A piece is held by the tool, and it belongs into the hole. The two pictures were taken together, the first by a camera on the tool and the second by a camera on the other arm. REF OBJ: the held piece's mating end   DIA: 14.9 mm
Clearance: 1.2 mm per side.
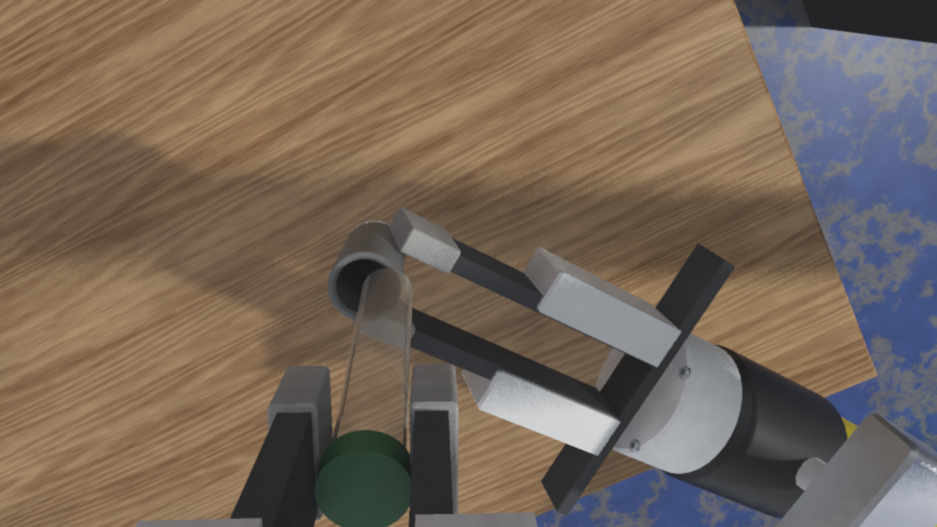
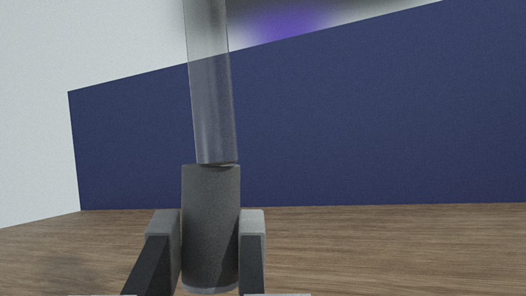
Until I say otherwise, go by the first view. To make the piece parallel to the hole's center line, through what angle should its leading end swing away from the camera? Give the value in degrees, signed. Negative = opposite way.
6

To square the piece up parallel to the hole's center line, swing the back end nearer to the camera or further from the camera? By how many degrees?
Nearer, 6 degrees

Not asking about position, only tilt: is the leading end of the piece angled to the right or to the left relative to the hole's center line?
Left
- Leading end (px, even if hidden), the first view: (387,290)
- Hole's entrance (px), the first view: (364,287)
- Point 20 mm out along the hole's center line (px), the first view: (357,308)
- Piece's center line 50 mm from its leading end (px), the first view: (377,372)
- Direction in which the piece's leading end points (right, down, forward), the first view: [-0.05, -0.36, 0.93]
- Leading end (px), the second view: (217,163)
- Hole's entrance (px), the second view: (211,164)
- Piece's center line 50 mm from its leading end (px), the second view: (205,23)
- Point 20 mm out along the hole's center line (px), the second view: (211,111)
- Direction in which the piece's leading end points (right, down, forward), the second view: [0.08, 0.99, 0.08]
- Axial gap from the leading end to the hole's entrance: 0.9 mm
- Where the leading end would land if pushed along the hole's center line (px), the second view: (217,165)
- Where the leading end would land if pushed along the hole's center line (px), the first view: (387,289)

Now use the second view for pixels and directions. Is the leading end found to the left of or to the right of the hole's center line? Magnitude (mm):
Right, 2.4 mm

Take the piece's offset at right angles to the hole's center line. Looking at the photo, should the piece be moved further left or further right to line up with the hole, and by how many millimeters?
Further left, 2.4 mm
